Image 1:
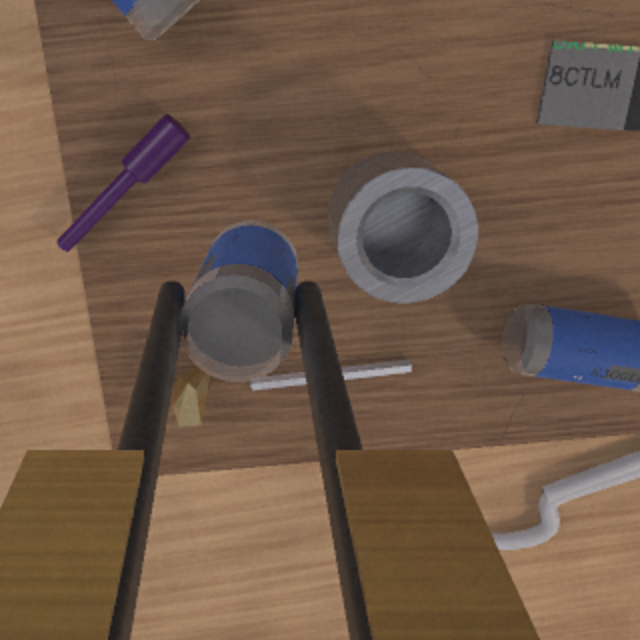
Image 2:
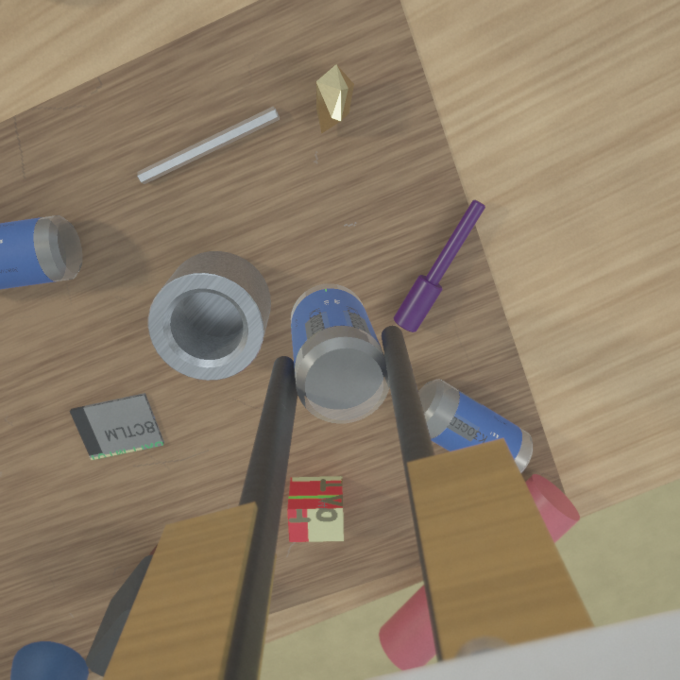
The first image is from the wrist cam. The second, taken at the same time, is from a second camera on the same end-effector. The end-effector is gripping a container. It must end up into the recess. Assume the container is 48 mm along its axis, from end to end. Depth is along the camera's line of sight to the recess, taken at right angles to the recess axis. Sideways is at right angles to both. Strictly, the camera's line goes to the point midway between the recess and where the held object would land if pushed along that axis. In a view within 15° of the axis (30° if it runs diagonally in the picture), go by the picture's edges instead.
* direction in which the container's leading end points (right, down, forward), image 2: [-0.10, -0.36, 0.93]
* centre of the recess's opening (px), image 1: (408, 238)
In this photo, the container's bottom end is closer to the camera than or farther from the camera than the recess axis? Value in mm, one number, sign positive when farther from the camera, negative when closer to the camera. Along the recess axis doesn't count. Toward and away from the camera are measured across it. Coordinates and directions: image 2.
-24.1
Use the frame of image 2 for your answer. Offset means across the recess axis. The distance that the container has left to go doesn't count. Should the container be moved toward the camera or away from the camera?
away from the camera
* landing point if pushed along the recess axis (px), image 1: (251, 237)
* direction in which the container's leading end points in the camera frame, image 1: [0.09, -0.31, 0.95]
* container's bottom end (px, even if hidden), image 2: (327, 317)
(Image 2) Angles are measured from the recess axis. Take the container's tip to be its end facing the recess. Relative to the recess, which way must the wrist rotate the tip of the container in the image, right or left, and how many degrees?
Right, 4 degrees
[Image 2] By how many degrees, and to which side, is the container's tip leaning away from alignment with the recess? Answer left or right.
4 degrees, left
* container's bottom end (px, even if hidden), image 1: (253, 261)
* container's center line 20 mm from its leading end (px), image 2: (333, 341)
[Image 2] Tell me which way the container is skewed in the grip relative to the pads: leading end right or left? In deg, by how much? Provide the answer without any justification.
5° left
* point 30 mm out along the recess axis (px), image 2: (187, 366)
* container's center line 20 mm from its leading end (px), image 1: (246, 287)
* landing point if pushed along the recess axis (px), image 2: (328, 293)
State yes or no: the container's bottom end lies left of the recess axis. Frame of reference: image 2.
no
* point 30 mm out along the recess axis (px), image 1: (434, 270)
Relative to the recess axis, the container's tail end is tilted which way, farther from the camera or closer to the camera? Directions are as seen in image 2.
closer
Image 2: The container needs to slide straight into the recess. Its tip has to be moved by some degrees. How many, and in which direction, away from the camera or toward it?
3 degrees, toward the camera.
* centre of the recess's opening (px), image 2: (205, 329)
